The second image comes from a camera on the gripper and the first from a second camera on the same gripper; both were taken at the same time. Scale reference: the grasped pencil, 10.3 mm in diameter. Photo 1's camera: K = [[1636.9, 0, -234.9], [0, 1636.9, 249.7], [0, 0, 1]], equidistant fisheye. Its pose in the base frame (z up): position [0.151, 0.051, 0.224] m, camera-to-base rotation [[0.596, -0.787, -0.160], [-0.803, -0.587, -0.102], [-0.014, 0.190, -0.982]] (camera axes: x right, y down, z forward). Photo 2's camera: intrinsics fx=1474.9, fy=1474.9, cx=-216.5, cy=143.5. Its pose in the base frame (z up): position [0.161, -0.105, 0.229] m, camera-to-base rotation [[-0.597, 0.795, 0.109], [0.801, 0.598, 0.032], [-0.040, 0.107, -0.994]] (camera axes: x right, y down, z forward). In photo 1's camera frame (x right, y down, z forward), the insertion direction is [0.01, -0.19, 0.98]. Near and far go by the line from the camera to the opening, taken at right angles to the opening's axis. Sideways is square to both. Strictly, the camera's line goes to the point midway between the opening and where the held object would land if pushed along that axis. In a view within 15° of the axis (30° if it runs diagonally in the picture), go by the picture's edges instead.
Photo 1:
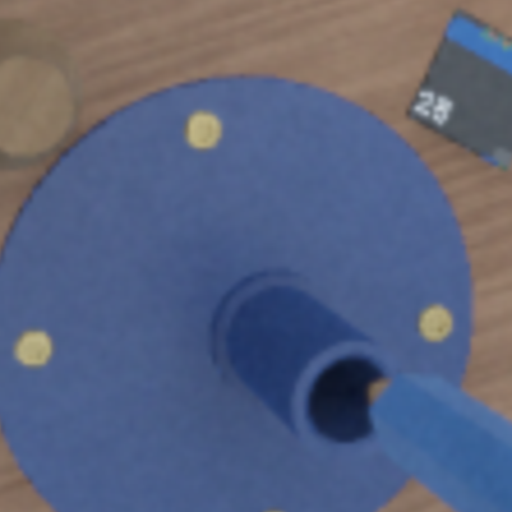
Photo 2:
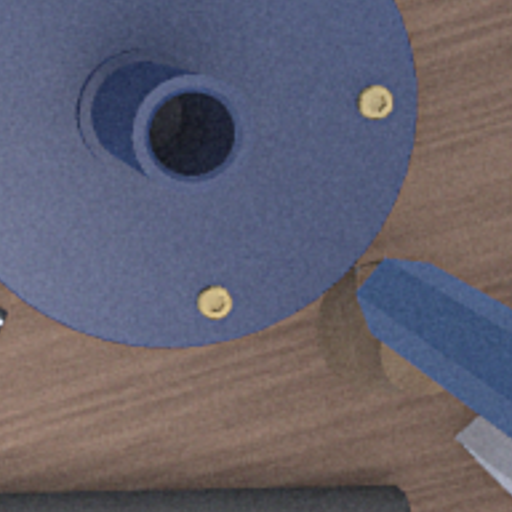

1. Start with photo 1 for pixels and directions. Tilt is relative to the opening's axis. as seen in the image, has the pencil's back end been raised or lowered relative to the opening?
it's been raised.
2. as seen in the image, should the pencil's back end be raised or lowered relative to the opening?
it should be lowered.
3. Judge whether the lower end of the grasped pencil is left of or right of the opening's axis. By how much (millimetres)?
Left, 11.7 mm
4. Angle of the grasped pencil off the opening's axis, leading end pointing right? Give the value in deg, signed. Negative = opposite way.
1
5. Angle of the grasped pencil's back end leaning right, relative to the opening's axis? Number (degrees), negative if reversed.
-1
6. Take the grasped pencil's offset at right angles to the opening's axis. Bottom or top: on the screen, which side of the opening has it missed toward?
top
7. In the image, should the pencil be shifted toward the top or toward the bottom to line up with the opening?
Toward the bottom
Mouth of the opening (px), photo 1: (351, 402)
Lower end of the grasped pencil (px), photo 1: (372, 387)
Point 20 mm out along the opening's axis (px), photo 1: (400, 444)
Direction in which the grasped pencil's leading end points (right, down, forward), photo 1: [0.03, -0.15, 0.99]
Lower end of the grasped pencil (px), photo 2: (359, 271)
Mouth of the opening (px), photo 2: (193, 134)
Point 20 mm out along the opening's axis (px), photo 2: (228, 149)
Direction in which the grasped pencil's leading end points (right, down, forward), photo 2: [0.03, -0.15, 0.99]
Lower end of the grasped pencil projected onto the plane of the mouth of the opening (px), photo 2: (270, 222)
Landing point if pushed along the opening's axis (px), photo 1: (280, 313)
